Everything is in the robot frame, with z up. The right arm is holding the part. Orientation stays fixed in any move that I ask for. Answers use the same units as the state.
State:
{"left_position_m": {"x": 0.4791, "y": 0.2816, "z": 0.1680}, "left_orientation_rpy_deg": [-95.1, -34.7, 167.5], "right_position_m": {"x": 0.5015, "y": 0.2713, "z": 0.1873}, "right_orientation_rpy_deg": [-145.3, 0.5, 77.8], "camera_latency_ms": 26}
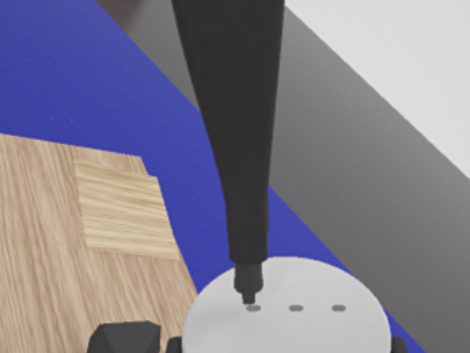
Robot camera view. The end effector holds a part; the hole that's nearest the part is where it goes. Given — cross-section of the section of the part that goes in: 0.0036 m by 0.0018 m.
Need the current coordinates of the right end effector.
{"x": 0.5015, "y": 0.2713, "z": 0.1873}

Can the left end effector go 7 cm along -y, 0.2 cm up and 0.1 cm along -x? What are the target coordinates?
{"x": 0.4781, "y": 0.2116, "z": 0.1700}
